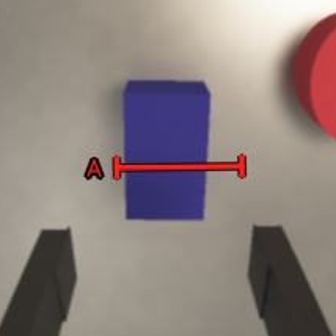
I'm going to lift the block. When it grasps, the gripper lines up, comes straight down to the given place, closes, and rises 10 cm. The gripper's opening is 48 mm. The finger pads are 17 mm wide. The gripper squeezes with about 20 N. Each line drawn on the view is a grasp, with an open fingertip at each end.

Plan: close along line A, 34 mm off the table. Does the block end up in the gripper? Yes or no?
No
